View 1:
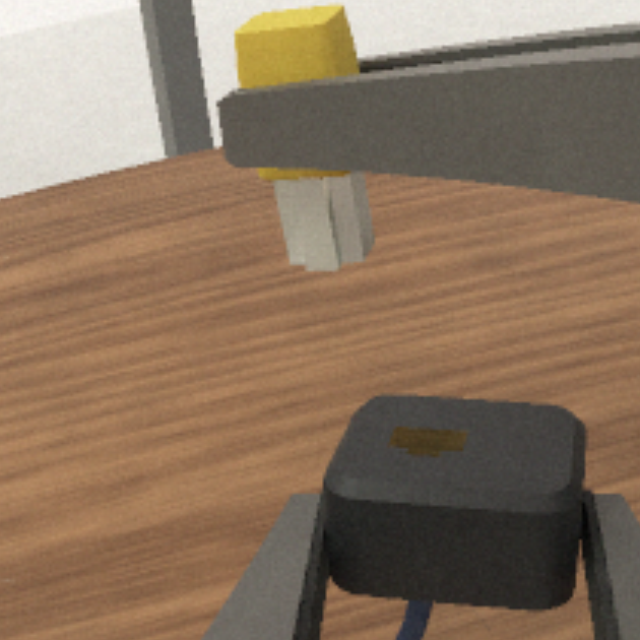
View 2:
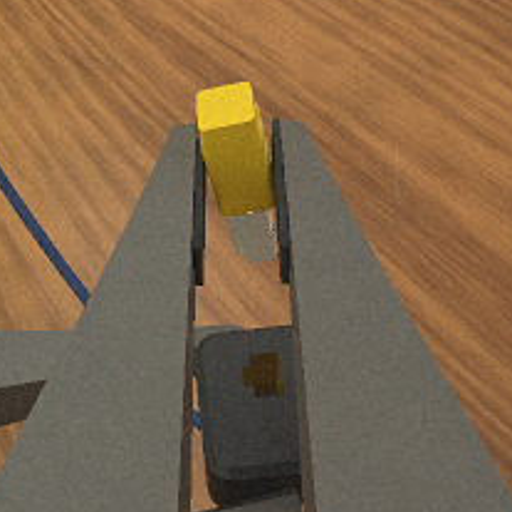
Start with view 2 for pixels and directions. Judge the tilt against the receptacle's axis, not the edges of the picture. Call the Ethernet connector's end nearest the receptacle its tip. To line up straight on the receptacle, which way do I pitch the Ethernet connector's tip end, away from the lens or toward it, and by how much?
Away from the lens, 4°

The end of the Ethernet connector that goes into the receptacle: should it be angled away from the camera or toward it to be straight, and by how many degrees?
Away from the camera, 4°

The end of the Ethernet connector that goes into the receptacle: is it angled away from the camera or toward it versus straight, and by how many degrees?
Toward the camera, 4°

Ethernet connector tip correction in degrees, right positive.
-11

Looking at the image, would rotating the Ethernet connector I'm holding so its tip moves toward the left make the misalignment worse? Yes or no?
No

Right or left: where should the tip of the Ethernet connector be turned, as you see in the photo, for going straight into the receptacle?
left

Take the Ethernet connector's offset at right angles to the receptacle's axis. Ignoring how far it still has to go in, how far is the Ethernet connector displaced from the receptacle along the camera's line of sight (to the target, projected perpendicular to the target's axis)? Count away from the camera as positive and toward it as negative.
+14.3 mm

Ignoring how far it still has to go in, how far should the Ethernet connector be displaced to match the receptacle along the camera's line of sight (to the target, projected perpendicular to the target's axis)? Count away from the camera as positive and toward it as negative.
-14.3 mm

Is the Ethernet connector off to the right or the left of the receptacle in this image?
The left
